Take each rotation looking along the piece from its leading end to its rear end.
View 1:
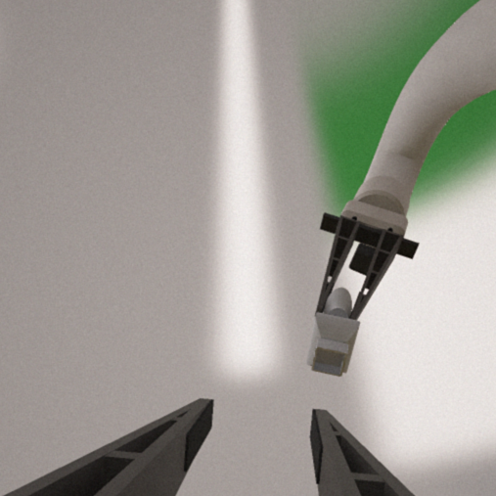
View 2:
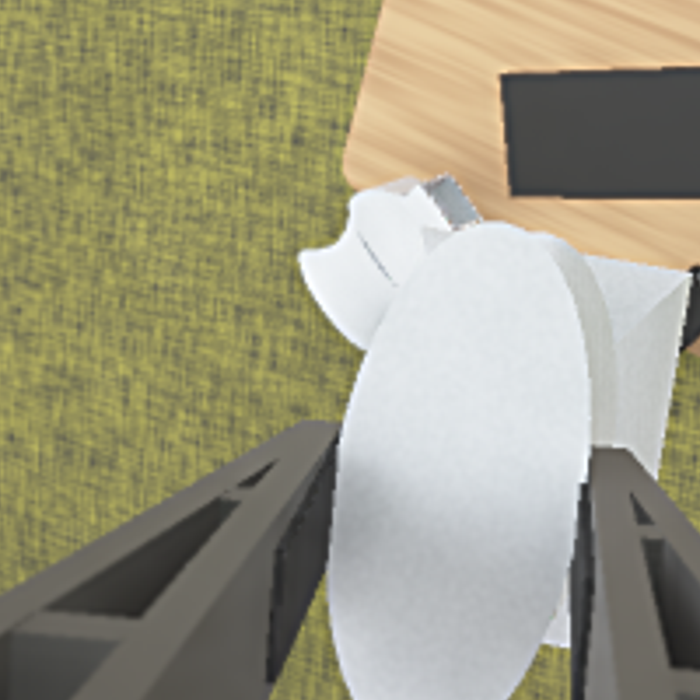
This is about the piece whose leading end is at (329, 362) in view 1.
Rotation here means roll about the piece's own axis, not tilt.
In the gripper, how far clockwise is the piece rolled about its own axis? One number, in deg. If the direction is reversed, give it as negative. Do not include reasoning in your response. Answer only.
-4.8
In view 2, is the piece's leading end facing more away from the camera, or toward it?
away
